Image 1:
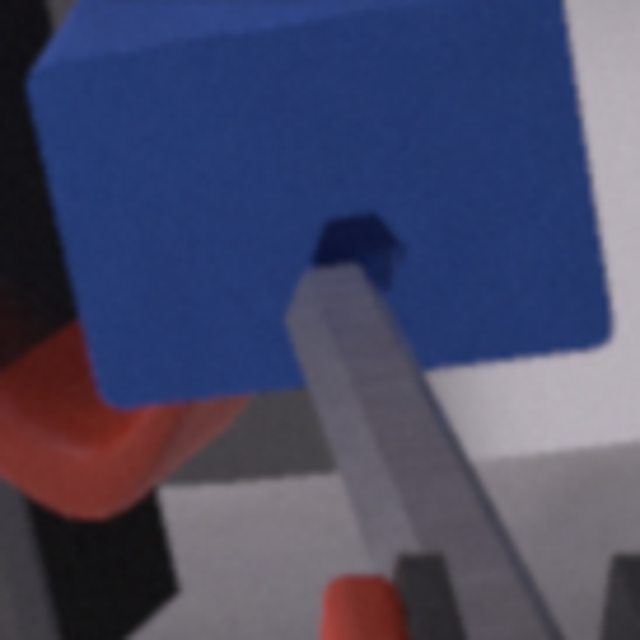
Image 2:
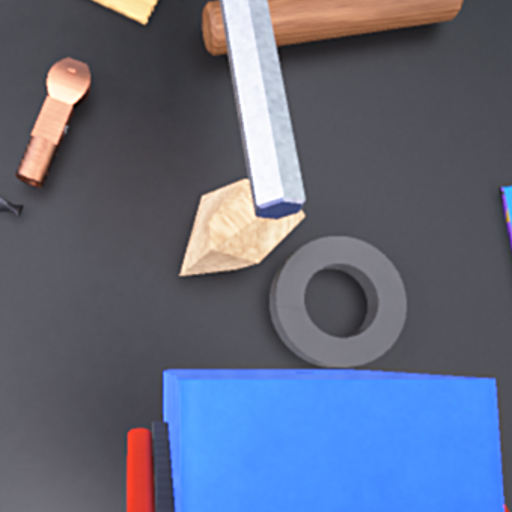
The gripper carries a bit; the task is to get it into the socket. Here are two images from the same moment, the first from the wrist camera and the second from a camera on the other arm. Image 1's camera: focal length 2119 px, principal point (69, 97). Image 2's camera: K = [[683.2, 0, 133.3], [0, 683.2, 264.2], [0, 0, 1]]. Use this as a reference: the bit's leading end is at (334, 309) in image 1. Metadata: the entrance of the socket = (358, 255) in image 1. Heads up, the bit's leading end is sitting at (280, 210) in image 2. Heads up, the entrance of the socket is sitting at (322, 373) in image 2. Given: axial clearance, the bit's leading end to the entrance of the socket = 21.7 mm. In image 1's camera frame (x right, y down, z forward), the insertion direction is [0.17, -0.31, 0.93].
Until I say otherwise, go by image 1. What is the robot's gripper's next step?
Tilt the bit's rear end 9° to the left and 8° further from the camera, pivoting on its leading end. Turn it 3° anticlockwise, as seen from its rear end. Move the bit 1.3 mm to the right and 4.7 mm further from the camera. Then slide it straight in.

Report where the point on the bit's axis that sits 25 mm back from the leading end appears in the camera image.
(388, 430)

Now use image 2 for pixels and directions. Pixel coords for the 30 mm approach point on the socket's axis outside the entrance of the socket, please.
(314, 150)

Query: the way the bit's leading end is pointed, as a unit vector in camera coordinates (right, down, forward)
[0.09, 0.94, -0.33]

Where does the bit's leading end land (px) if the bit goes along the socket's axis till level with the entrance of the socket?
(284, 373)

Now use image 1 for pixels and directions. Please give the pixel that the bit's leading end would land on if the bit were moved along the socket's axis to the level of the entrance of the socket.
(349, 199)
